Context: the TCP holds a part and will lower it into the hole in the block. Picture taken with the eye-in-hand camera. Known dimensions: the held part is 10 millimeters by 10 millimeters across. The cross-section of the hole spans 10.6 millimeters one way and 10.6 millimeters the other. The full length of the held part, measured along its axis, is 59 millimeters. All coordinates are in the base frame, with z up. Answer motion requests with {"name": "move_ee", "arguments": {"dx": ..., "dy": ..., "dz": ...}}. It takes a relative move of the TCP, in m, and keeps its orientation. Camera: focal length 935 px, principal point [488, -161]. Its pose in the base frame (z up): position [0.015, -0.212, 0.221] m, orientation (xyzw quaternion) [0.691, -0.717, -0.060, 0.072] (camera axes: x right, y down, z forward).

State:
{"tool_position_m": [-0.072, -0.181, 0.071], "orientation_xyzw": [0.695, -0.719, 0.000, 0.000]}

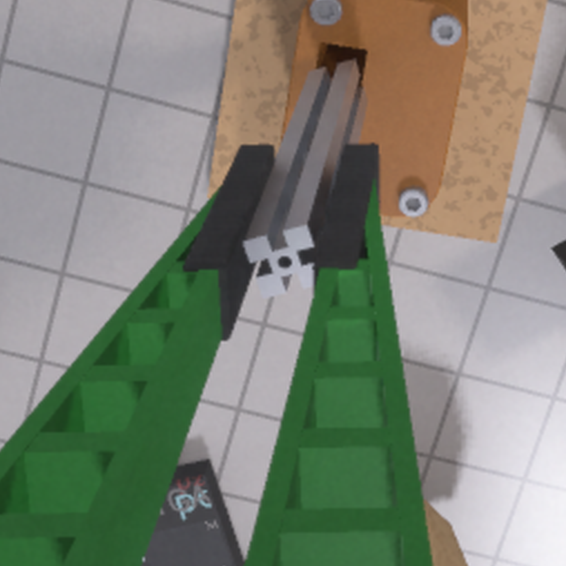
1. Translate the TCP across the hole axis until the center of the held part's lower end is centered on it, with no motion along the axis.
{"name": "move_ee", "arguments": {"dx": 0.001, "dy": 0.000, "dz": 0.000}}
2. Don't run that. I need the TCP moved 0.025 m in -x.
{"name": "move_ee", "arguments": {"dx": -0.025, "dy": 0.000, "dz": 0.000}}
